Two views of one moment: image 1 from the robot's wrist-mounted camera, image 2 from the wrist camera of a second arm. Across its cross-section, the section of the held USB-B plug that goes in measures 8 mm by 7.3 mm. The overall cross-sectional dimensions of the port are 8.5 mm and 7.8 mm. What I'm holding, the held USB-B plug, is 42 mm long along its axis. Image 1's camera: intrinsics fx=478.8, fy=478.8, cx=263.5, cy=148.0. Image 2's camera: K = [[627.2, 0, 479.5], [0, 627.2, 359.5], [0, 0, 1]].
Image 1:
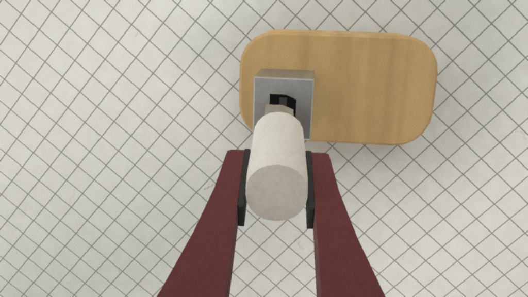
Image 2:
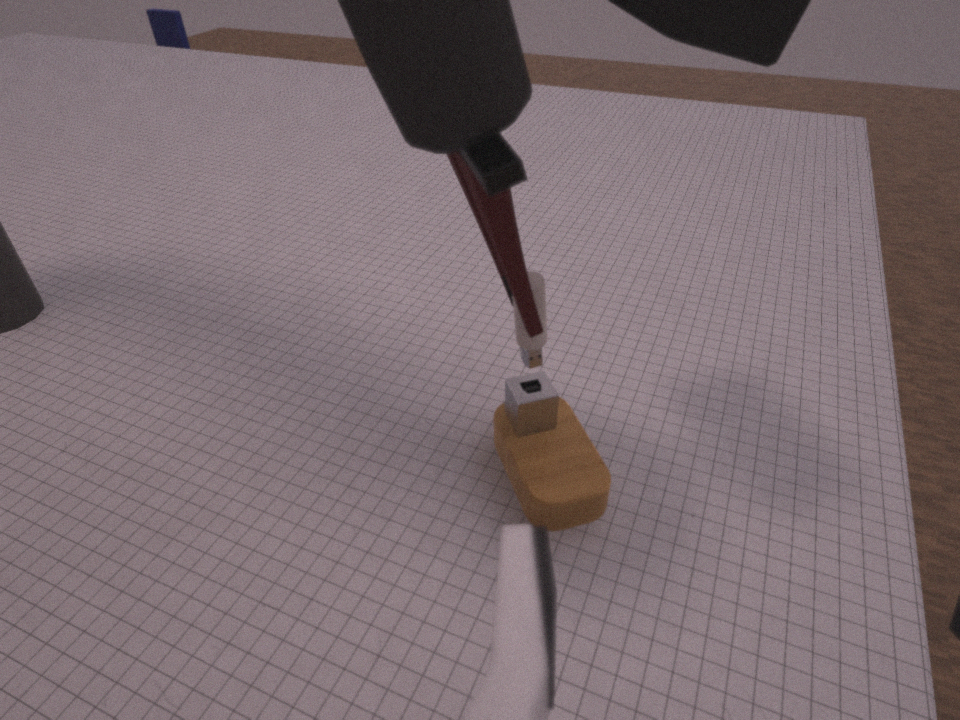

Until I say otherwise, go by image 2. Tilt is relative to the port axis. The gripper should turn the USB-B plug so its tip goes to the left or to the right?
So the tip goes to the left.
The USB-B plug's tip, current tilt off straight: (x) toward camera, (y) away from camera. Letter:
y
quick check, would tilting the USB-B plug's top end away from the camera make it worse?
no
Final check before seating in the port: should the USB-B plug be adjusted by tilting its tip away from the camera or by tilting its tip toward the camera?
It should be adjusted by tilting its tip 6.0° toward the camera.
